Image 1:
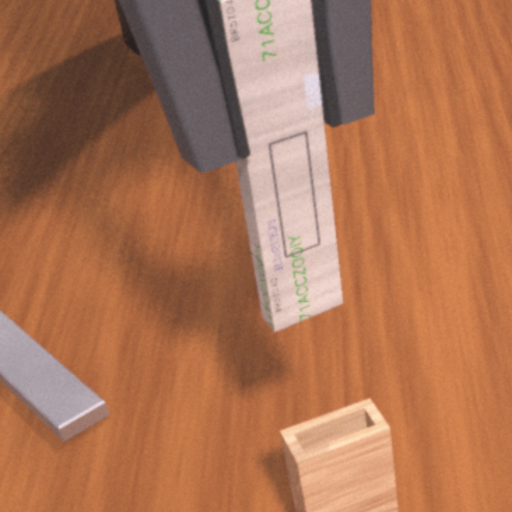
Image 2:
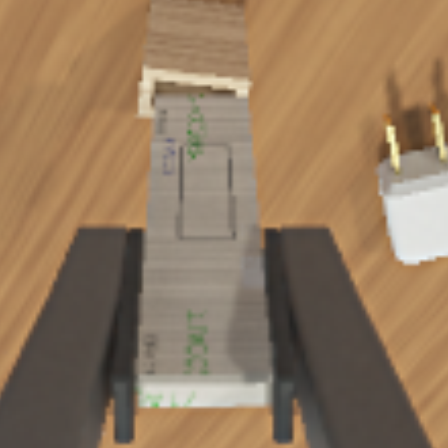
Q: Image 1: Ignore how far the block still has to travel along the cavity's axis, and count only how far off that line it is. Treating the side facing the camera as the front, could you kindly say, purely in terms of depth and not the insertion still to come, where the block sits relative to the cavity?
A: Behind it
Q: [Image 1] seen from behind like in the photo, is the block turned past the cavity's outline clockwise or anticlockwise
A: anticlockwise
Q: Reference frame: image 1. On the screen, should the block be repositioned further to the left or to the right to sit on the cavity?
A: It should be repositioned further to the right.
